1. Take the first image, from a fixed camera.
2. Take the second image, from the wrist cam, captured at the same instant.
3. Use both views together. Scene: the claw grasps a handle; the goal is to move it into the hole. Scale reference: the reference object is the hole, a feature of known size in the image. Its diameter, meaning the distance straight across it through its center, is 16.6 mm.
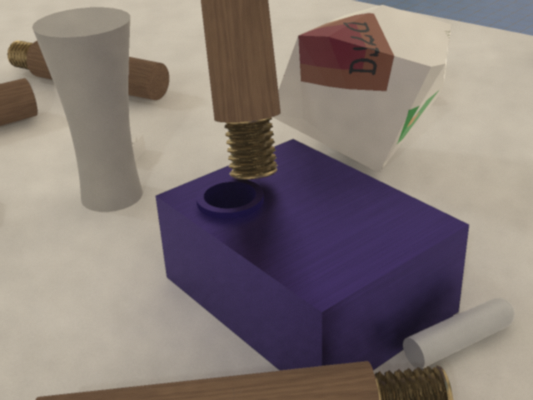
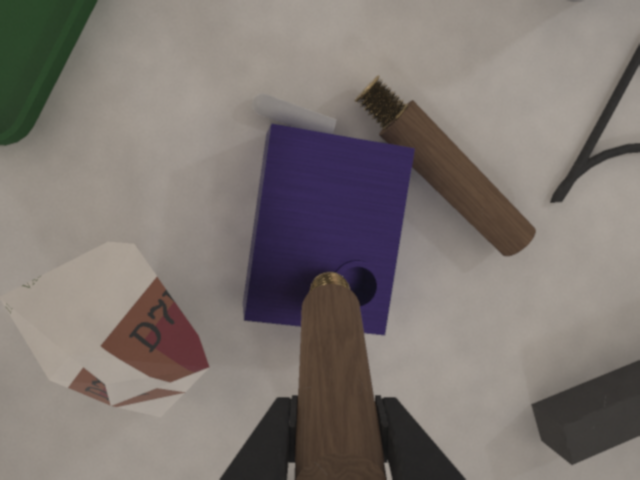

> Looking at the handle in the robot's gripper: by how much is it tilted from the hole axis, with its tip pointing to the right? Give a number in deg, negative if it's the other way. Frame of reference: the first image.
3
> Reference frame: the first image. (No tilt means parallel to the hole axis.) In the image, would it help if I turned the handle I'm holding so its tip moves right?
No
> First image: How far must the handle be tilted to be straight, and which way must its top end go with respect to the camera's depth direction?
16 degrees, top end toward the camera
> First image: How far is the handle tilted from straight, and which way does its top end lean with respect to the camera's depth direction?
16 degrees, top end away from the camera
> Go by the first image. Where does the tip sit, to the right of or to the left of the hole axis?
right
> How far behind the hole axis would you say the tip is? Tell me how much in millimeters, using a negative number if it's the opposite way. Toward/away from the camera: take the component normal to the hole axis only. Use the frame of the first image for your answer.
8.5
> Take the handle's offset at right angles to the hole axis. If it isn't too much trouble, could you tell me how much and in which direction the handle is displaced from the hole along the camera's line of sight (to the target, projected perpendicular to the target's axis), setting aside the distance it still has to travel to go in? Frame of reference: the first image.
8.5 mm away from the camera
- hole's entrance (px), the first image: (229, 194)
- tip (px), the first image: (254, 173)
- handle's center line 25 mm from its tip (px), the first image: (245, 96)
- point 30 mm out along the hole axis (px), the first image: (223, 106)
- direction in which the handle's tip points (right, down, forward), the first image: [0.10, 0.96, 0.26]
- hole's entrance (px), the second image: (357, 286)
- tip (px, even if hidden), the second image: (329, 289)
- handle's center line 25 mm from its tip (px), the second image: (331, 318)
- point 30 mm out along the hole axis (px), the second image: (377, 302)
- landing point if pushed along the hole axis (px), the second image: (328, 288)
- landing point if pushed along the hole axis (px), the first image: (254, 179)
